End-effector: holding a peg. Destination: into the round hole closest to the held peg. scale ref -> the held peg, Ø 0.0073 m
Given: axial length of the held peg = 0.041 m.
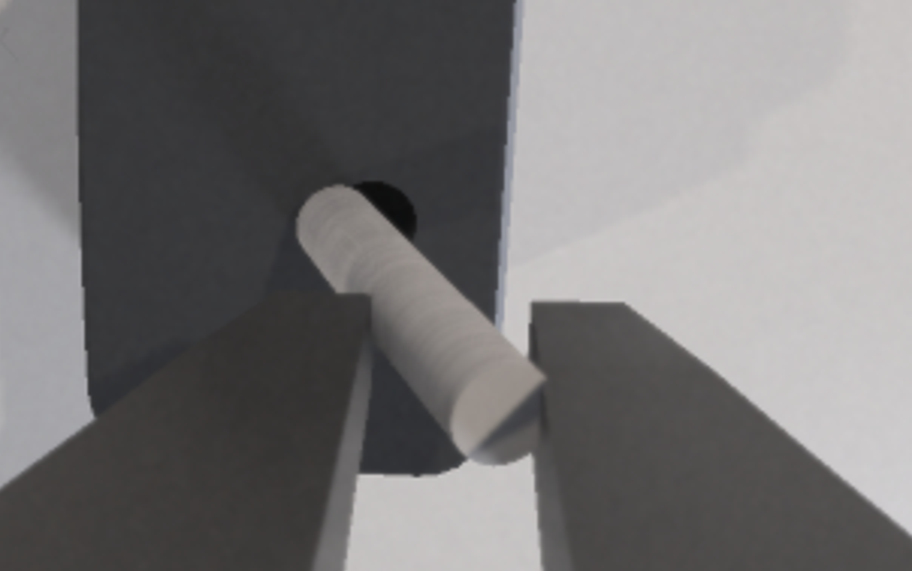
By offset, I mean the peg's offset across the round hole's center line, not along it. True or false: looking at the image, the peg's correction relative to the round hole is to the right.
True
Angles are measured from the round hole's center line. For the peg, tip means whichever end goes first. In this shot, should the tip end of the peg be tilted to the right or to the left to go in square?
It should be tilted to the right.
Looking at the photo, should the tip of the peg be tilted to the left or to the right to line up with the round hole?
To the right.
